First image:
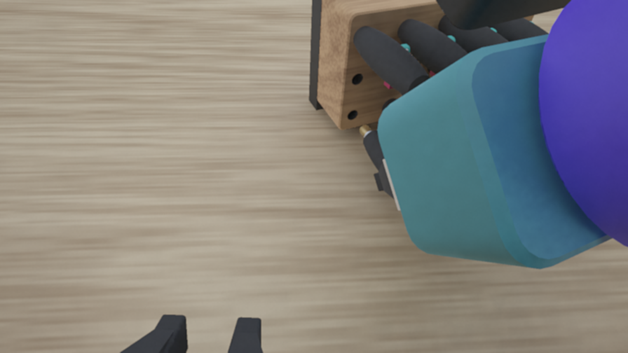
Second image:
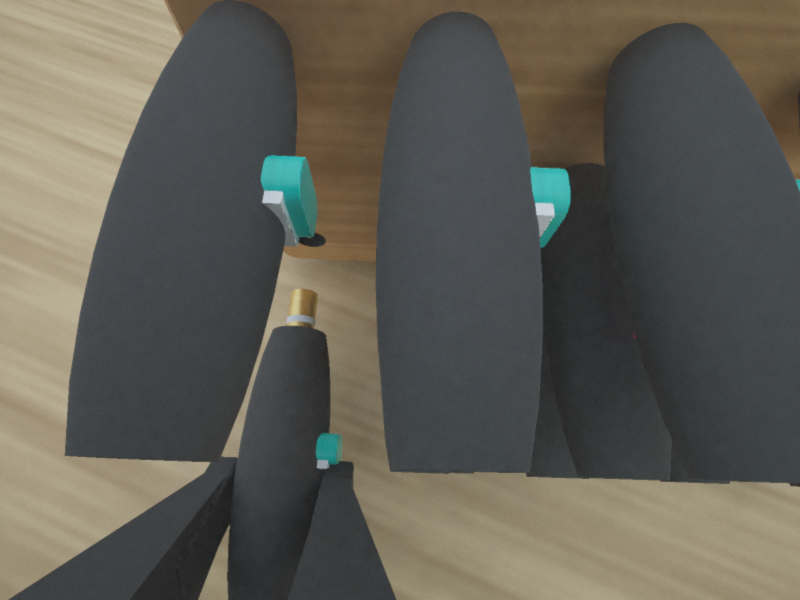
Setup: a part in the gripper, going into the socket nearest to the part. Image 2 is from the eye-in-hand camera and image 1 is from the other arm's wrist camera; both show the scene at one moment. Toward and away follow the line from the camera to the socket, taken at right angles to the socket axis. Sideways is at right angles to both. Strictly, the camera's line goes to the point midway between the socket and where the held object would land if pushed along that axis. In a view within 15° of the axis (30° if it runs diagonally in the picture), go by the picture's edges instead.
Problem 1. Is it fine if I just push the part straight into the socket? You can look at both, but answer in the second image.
Yes. It's lined up and straight, so guide it straight in.
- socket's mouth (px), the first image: (352, 115)
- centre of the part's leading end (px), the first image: (363, 128)
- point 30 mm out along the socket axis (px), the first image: (376, 143)
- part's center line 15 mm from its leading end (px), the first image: (376, 143)
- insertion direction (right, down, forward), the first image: [-0.40, -0.67, 0.63]
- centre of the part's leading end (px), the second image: (304, 293)
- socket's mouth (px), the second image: (310, 239)
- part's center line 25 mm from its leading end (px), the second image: (291, 401)
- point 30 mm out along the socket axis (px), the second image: (295, 357)
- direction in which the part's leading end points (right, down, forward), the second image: [0.03, -0.92, 0.38]
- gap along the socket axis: 14.5 mm
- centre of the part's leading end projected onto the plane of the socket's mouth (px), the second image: (311, 240)
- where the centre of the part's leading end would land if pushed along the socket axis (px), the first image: (352, 115)
